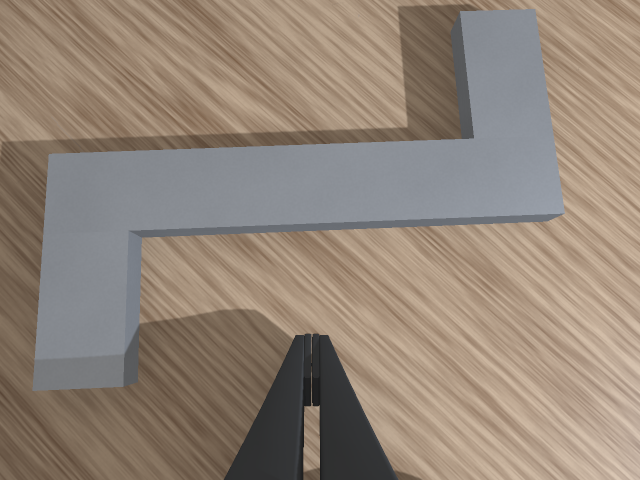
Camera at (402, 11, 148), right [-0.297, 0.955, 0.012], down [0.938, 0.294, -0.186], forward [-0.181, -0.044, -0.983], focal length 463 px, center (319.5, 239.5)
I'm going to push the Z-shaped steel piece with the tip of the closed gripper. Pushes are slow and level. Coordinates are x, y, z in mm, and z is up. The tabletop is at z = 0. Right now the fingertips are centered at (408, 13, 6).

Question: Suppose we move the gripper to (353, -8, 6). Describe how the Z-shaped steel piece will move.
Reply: It slides along with almost no turn.
